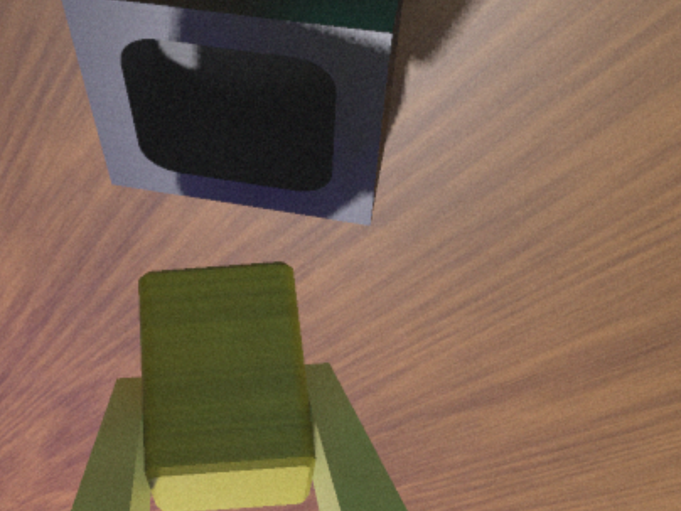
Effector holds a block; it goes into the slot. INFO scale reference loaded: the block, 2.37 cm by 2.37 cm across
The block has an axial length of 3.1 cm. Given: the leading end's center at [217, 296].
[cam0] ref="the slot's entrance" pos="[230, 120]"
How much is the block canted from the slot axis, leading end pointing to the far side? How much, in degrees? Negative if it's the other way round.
-1

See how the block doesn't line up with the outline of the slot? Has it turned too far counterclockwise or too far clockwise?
clockwise

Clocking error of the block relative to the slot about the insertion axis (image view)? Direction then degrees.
CW 2 deg

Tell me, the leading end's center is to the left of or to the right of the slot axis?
right

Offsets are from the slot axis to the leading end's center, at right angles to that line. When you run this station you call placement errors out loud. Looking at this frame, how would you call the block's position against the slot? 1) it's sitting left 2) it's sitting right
2

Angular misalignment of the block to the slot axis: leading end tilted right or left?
left

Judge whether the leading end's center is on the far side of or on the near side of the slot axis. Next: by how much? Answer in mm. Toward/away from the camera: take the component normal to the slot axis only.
25 mm to the far side

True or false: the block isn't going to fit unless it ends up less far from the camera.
True

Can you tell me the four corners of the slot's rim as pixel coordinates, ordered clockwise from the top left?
[113, 33], [337, 62], [331, 196], [143, 167]

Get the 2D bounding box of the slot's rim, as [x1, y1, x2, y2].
[113, 33, 337, 196]

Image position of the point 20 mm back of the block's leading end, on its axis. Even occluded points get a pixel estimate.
[226, 416]

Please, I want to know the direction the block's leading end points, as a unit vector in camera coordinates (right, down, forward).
[-0.06, -0.88, 0.48]

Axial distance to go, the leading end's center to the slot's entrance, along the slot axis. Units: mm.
16 mm

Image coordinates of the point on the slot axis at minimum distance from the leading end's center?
[204, 209]

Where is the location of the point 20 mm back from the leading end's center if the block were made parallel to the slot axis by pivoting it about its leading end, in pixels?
[186, 410]

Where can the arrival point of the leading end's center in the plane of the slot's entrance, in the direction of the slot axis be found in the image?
[239, 215]
